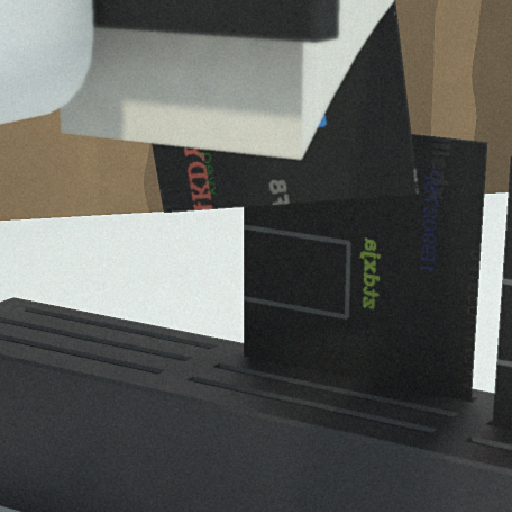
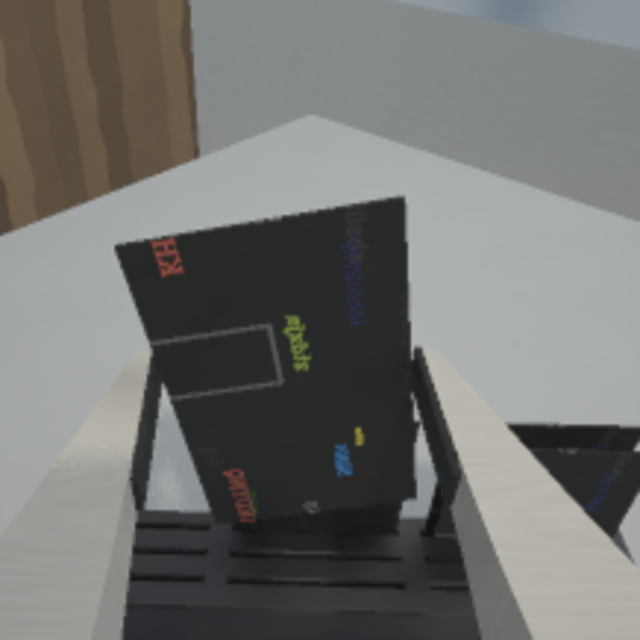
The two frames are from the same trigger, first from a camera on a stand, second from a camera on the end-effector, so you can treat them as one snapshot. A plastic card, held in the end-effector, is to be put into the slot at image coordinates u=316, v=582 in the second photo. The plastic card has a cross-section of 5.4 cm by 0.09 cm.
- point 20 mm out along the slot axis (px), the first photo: (307, 306)
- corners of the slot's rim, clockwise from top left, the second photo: (231, 577), (401, 582), (402, 587), (231, 582)
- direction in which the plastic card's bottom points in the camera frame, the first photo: [0.14, 0.95, 0.28]
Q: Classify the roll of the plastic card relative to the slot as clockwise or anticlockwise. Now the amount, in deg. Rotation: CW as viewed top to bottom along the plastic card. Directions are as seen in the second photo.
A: anticlockwise, 3.1 deg
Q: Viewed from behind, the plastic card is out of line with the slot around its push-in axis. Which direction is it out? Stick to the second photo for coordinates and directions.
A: Counterclockwise
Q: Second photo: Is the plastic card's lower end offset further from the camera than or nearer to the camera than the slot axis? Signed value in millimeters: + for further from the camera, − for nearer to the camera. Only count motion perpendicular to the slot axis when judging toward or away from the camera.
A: -5
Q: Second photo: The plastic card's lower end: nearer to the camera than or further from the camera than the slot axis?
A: nearer
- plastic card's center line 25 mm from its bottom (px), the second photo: (301, 447)
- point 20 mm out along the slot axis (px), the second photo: (320, 544)
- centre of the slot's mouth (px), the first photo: (305, 403)
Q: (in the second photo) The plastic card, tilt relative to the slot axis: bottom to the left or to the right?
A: right
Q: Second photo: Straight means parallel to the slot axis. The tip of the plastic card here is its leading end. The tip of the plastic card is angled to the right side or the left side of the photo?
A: It is angled to the right side.
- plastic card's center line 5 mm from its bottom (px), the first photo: (281, 177)
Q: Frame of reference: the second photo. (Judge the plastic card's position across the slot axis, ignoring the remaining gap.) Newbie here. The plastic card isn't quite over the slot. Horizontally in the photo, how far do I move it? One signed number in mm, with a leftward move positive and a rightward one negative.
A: -2 mm
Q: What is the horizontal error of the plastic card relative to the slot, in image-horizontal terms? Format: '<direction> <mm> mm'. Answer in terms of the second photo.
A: left 2 mm
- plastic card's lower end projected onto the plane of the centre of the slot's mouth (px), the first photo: (282, 407)
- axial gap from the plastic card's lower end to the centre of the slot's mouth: 41 mm
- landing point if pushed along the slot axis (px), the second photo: (307, 594)
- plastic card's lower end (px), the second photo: (314, 511)
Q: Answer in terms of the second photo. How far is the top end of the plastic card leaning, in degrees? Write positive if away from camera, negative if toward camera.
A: -1.7°
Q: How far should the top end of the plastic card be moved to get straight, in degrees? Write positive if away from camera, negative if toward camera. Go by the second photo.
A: +1.7°
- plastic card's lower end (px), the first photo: (285, 203)
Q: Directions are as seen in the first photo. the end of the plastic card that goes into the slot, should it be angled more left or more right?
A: left
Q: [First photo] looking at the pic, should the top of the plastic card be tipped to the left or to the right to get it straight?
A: right
